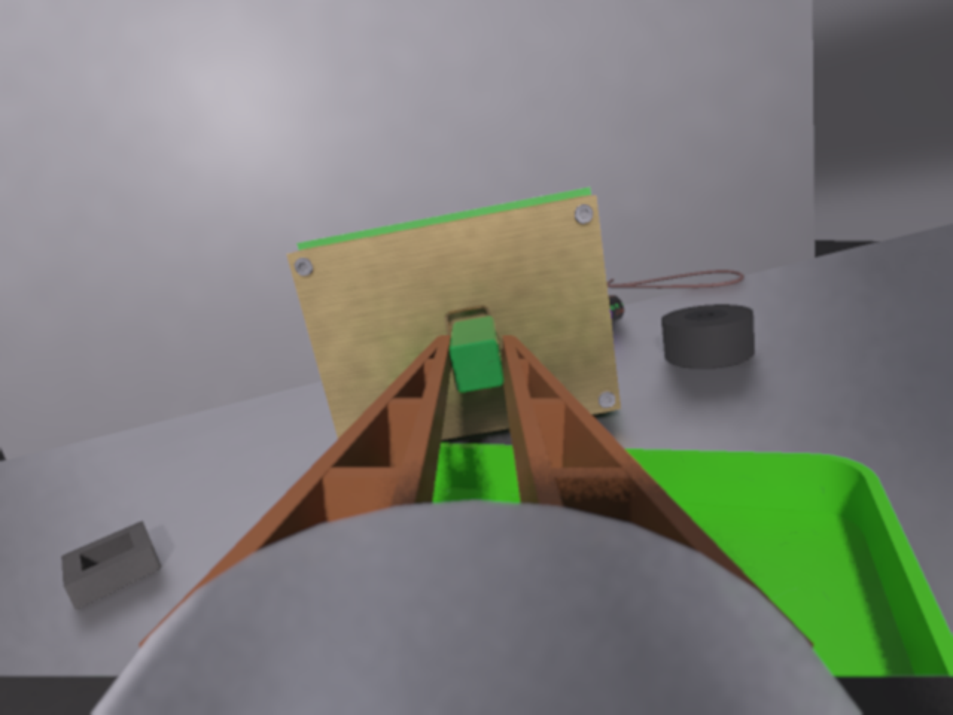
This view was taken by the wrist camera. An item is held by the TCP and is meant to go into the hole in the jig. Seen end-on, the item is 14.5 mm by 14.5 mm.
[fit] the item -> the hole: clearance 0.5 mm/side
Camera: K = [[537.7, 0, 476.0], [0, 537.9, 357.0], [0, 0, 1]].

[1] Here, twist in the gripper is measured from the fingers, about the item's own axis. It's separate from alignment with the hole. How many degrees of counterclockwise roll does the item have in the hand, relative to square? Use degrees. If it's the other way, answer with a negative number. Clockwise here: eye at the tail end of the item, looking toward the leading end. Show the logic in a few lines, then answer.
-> Across its leading end, its midline runs from [457, 341] to [495, 335]
Square in the fingers, that would run from [457, 338] to [495, 338]
So it's rolled about 10° counterclockwise
So: 10
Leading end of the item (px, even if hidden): [476, 338]
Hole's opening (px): [470, 330]
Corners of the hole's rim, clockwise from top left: [446, 314], [486, 307], [493, 346], [454, 353]
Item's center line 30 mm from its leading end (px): [476, 363]
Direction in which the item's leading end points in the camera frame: [0.00, -0.28, 0.96]
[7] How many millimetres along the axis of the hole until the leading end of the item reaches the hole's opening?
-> Unclear from nearly end-on: roughly 2 to 24 mm. A look from the side would help.
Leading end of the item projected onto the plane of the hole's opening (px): [476, 328]
